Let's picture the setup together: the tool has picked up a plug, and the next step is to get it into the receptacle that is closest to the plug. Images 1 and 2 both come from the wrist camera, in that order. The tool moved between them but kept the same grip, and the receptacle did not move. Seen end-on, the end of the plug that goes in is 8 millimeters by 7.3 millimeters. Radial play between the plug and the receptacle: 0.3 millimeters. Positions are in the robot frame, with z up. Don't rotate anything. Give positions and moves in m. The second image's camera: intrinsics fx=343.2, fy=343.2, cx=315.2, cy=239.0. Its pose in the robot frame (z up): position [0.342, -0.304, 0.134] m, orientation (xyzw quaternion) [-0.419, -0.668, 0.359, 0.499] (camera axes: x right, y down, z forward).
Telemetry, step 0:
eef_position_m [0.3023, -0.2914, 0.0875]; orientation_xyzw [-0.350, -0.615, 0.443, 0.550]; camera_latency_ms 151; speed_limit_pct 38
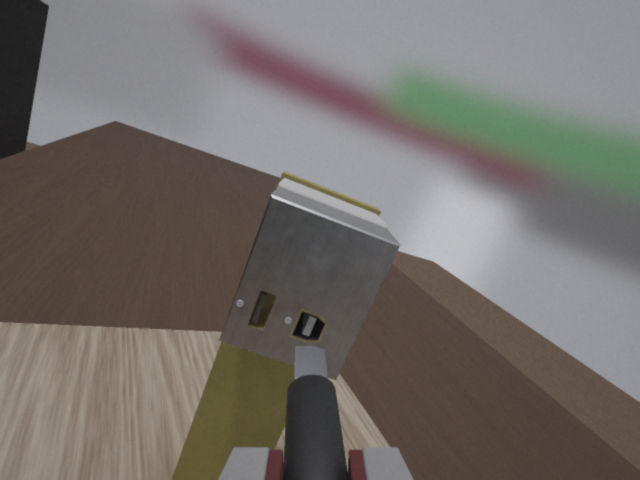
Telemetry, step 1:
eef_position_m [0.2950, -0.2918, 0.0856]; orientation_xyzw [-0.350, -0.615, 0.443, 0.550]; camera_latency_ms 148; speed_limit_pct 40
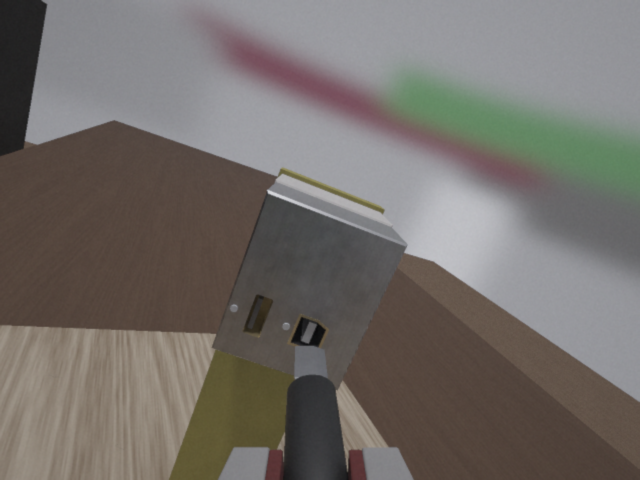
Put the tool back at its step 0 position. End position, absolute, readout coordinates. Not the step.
[0.3023, -0.2914, 0.0875]
